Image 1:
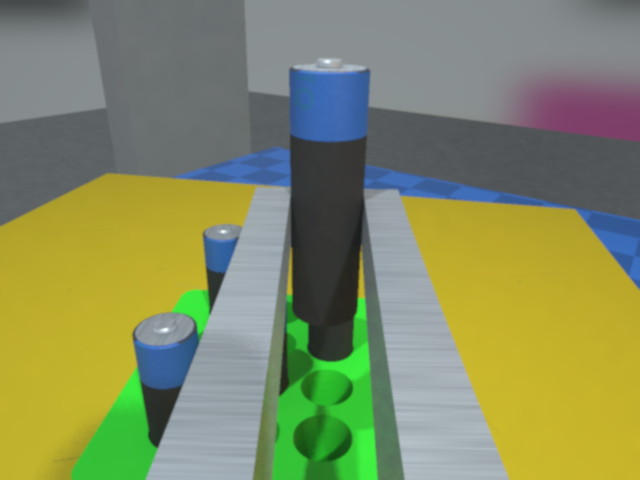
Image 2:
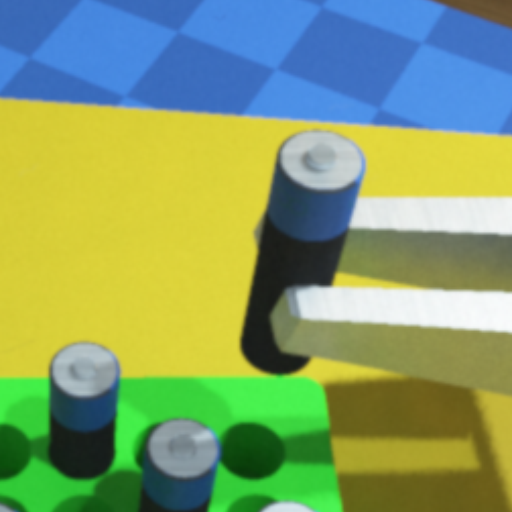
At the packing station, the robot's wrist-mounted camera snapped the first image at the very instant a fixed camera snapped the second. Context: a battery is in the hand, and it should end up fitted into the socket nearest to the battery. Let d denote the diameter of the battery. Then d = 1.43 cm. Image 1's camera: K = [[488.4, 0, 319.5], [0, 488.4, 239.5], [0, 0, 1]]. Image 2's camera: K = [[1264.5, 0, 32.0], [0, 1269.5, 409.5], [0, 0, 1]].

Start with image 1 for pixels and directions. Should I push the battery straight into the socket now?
Yes. It's lined up and straight, so guide it straight in.
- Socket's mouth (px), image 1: x=322, y=437
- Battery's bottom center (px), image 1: x=324, y=309
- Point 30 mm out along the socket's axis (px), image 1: x=325, y=338
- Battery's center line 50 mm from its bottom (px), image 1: x=329, y=67
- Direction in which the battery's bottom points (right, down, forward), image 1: [-0.01, 0.91, 0.42]
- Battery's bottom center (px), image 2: x=276, y=346
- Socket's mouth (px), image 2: x=250, y=450
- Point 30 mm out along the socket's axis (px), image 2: x=270, y=369
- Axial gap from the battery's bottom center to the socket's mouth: 38 mm
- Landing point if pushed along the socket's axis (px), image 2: x=251, y=451
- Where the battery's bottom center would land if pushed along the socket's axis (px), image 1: x=321, y=437
